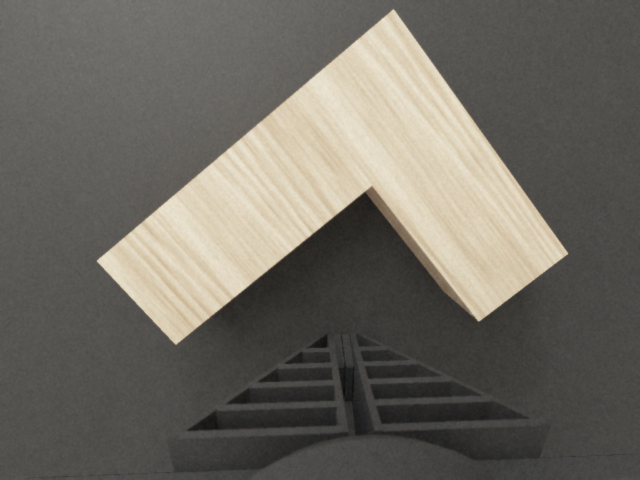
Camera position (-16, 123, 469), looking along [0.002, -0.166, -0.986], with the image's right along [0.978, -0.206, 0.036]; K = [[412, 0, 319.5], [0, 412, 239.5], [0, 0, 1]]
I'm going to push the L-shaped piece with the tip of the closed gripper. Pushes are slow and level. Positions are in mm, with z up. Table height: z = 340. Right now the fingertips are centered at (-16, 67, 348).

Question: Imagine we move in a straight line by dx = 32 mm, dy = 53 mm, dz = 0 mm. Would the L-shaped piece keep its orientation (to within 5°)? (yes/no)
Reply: no

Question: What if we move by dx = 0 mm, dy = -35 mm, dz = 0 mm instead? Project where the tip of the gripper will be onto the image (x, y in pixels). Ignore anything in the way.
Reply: (361, 449)

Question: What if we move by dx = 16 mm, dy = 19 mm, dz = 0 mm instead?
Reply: (381, 282)
